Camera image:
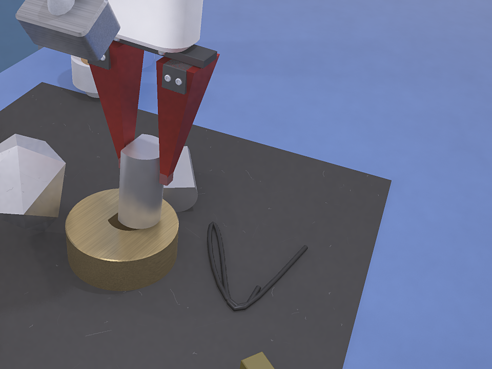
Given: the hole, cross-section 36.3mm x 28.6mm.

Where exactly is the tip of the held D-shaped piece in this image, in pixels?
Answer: (138, 214)
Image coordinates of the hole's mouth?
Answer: (129, 216)
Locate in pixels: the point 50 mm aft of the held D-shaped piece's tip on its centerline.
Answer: (142, 164)
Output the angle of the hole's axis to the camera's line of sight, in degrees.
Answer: 50 degrees
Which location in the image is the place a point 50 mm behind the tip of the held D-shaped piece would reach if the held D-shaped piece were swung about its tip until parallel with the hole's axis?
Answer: (139, 164)
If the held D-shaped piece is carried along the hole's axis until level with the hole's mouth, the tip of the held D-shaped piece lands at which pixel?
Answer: (138, 216)
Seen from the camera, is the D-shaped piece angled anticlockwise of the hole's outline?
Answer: Yes
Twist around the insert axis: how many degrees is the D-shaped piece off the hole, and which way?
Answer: 8°, counterclockwise
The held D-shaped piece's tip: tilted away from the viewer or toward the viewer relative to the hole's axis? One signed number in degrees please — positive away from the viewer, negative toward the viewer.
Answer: -1
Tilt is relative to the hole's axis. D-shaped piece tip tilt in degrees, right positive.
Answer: -3
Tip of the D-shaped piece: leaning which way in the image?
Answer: Left
